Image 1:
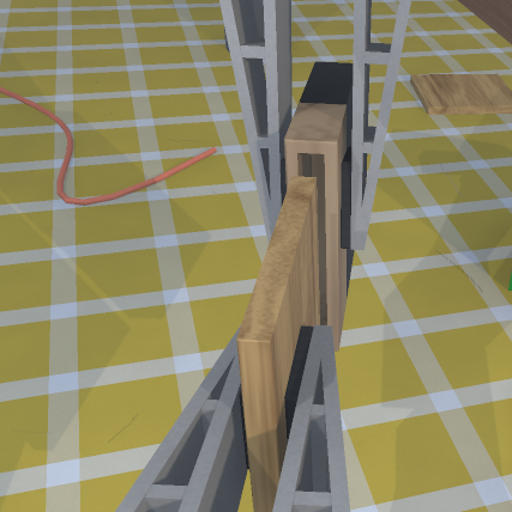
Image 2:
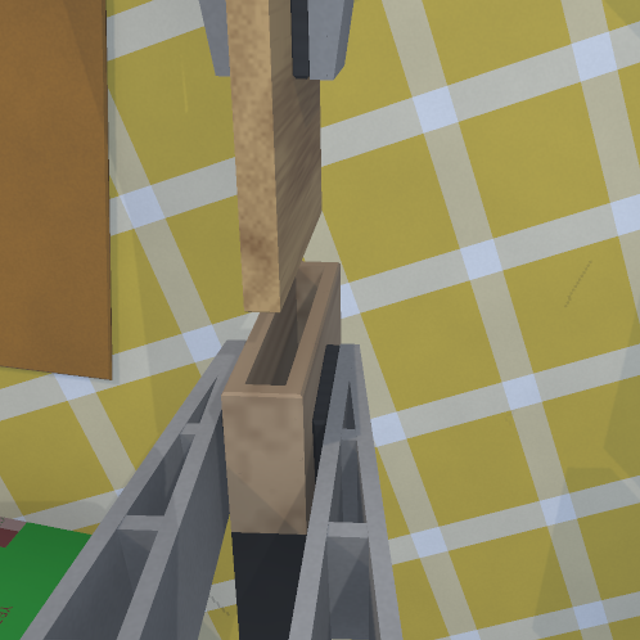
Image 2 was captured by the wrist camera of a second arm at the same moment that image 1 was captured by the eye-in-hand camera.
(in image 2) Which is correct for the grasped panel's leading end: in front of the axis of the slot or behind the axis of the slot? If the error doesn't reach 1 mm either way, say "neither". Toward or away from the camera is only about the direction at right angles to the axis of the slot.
neither
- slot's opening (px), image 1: [313, 255]
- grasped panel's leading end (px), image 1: [307, 279]
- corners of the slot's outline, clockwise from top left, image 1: [297, 152], [324, 154], [327, 342], [304, 341]
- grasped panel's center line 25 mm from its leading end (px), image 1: [291, 346]
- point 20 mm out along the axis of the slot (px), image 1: [302, 302]
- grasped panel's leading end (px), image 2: [289, 254]
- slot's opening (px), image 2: [291, 315]
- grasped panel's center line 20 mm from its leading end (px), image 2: [285, 129]
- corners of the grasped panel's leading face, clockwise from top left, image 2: [295, 211], [321, 212], [280, 313], [244, 312]
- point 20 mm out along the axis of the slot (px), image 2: [287, 199]
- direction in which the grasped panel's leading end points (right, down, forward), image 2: [-0.03, 0.90, 0.43]
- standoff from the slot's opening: 11 mm
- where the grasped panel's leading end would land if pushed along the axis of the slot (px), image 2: [291, 315]
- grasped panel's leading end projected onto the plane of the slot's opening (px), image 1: [313, 255]
